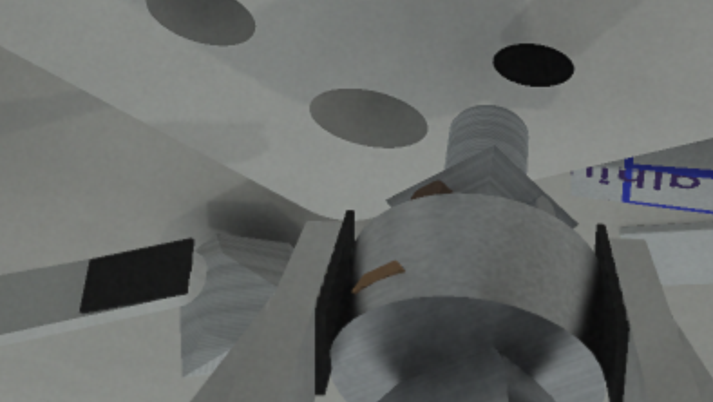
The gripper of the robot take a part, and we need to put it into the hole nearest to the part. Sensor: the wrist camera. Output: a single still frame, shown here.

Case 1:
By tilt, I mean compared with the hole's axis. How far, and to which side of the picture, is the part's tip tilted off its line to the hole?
2.1° to the left

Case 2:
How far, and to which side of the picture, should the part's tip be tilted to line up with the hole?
2.1° to the right

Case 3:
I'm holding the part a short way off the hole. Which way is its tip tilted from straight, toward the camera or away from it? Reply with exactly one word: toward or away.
away

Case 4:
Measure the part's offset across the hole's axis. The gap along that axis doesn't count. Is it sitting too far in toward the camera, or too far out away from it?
Too far out away from it

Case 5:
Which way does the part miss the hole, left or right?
left

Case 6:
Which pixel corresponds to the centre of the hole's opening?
(533, 65)

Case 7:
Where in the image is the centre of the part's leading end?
(489, 132)

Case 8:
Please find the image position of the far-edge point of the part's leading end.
(486, 157)

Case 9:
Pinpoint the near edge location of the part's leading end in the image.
(491, 104)

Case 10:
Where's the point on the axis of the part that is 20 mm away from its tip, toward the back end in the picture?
(478, 247)

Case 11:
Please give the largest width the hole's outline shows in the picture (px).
82 px

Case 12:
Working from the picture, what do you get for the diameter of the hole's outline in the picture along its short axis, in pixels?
43 px

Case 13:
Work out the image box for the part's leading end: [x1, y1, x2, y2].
[451, 104, 527, 158]

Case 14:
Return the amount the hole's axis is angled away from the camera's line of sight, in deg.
58.5 deg

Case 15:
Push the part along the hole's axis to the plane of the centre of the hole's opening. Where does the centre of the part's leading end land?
(496, 79)
